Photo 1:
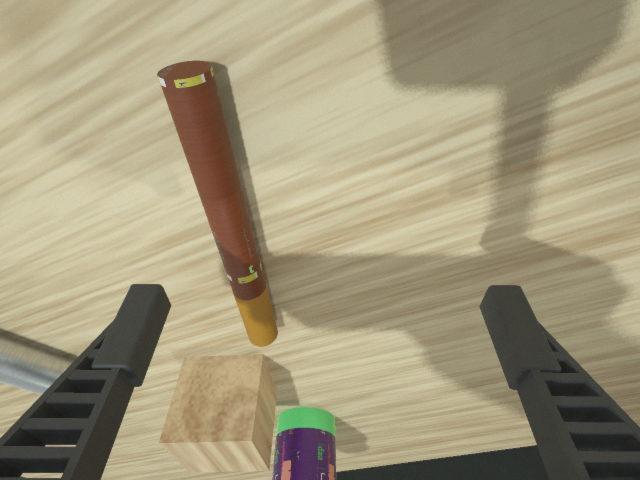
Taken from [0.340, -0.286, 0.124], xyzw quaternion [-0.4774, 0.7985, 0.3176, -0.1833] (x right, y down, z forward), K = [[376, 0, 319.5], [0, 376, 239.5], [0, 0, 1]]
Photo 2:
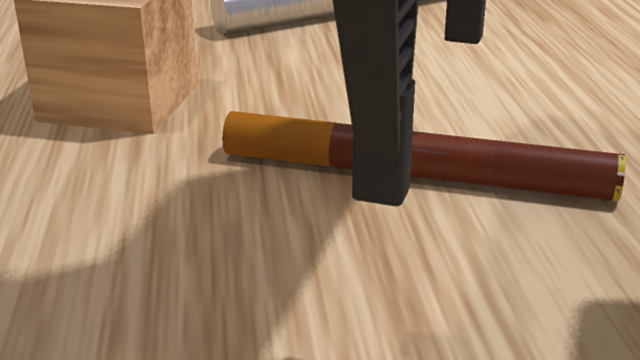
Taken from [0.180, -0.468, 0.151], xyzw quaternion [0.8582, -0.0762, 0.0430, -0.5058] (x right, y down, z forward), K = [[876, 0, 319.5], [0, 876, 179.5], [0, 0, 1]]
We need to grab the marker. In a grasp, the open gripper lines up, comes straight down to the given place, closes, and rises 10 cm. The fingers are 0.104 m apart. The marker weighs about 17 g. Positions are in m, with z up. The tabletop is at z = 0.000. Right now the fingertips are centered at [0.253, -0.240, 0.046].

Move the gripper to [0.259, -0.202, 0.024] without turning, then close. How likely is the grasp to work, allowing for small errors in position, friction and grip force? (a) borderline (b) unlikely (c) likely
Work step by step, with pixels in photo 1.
Open fingertips: [101, 272] and [363, 272]
Their height above the table: 0.024 m
Way in: clear.
Between the pads: nothing. They close 0.008 m short of it.
Answer: b

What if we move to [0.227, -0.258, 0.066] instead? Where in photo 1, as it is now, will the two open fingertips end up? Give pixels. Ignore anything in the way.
[247, 373] and [577, 376]

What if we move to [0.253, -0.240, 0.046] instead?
[168, 295] and [483, 296]

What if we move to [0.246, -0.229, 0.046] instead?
[157, 315] and [454, 316]

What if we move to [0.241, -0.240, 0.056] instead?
[184, 341] and [501, 343]

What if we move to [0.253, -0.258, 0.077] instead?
[183, 370] and [593, 372]
